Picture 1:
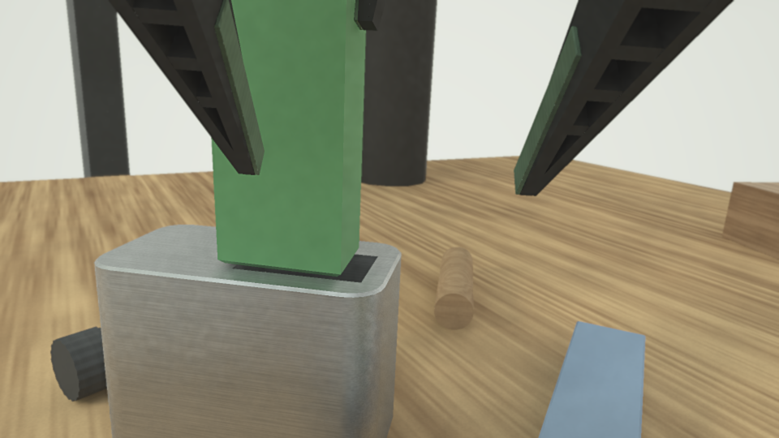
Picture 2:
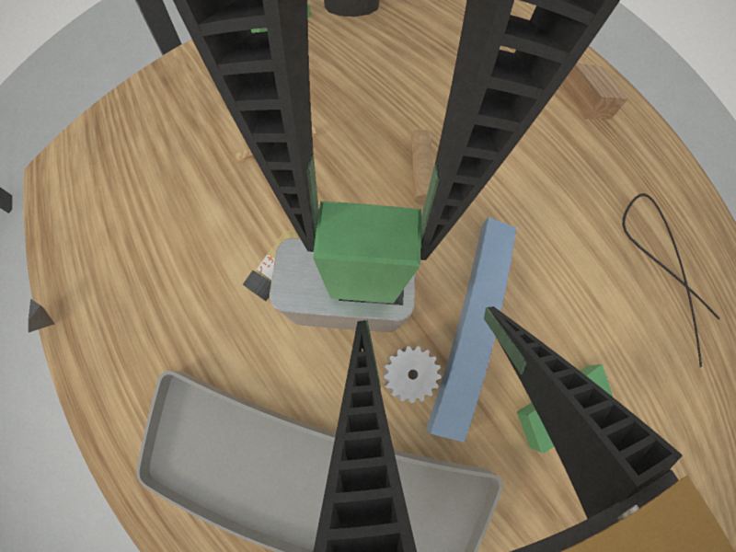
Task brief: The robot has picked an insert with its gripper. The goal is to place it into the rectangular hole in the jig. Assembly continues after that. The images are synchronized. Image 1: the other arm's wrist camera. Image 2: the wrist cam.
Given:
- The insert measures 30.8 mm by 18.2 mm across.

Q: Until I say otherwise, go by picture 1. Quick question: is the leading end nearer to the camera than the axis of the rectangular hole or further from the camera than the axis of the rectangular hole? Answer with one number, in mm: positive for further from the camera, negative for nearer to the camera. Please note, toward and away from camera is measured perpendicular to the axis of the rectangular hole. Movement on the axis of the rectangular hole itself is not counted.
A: 2
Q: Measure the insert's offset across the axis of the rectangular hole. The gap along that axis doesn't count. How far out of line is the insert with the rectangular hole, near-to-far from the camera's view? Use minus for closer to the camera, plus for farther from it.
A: +2 mm
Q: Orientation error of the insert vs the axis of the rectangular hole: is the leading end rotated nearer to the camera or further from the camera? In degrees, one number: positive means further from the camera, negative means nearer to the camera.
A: 3
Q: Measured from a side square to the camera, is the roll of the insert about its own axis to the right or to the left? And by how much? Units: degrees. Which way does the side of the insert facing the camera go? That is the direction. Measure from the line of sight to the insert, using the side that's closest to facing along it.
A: Left, 20°
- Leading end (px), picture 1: [291, 257]
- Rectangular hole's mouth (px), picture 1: [308, 262]
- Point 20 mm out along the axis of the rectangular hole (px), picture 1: [308, 184]
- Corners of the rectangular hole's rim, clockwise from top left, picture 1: [231, 268], [263, 244], [378, 256], [361, 282]
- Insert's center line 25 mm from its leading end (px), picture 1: [290, 161]
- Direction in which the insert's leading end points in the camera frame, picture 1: [-0.05, 0.95, 0.31]
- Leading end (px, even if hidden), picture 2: [363, 283]
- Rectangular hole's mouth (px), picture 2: [372, 284]
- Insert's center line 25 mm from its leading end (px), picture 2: [364, 270]
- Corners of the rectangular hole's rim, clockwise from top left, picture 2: [341, 263], [404, 268], [403, 305], [338, 300]
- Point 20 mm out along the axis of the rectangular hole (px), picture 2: [374, 272]
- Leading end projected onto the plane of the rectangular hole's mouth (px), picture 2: [363, 283]
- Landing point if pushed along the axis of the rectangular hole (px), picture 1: [291, 260]
